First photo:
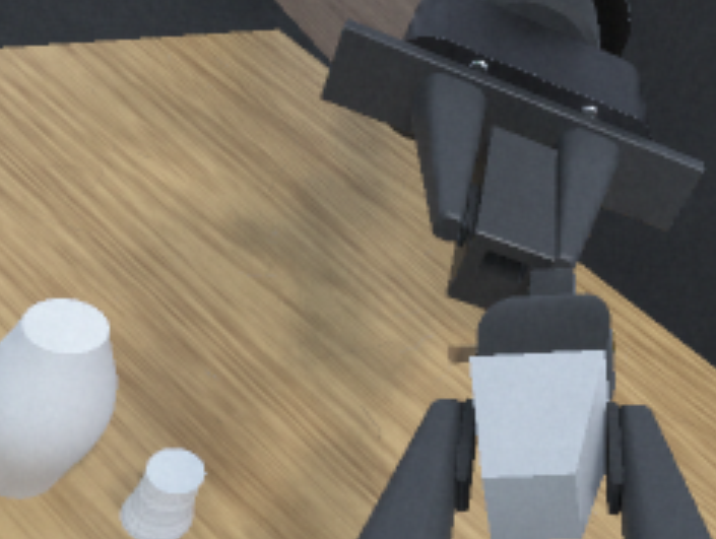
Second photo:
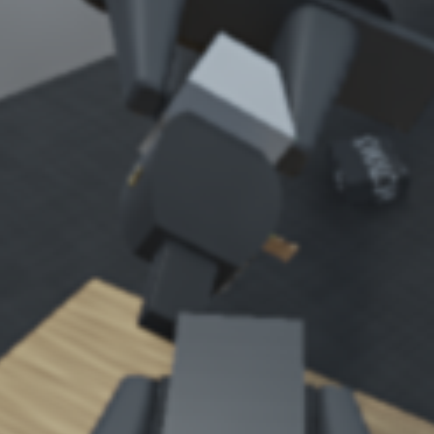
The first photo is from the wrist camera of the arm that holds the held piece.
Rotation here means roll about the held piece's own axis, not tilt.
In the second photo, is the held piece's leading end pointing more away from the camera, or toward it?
Toward

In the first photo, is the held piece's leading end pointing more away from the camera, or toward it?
Away
